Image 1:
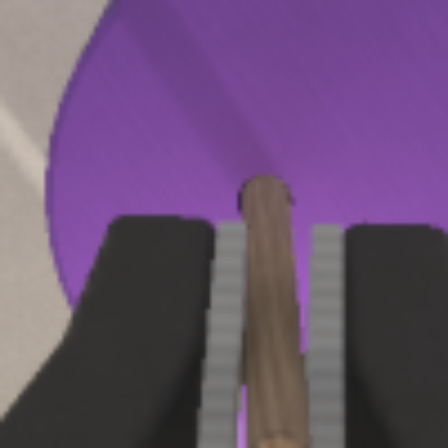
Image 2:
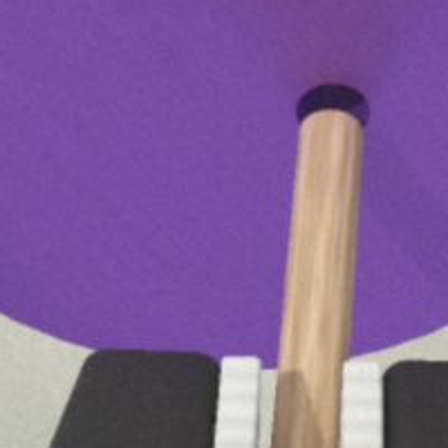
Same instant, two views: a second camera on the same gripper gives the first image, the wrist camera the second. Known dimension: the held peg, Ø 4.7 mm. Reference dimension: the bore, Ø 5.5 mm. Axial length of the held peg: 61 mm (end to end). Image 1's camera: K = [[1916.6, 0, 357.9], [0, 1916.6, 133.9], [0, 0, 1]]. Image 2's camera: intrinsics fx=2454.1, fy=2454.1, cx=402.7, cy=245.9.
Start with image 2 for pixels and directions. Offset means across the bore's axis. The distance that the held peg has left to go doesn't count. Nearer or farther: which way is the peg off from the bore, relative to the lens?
Farther
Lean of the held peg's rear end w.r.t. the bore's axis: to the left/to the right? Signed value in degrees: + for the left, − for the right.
2
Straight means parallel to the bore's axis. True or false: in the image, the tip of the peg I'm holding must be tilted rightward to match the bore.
False
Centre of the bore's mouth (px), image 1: [264, 200]
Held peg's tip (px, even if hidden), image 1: [265, 196]
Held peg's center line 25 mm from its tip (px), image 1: [269, 282]
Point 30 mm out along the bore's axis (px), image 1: [257, 305]
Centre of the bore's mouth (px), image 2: [333, 111]
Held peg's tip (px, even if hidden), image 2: [331, 130]
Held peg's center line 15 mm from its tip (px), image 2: [320, 277]
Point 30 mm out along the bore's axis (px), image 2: [324, 425]
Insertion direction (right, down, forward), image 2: [0.00, -0.71, 0.70]
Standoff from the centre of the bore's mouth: 1.1 mm
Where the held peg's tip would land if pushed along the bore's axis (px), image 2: [332, 119]
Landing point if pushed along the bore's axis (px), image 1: [265, 193]
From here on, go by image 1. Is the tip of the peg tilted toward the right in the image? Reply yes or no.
no
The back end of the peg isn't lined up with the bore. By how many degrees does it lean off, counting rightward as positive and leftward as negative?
+2°
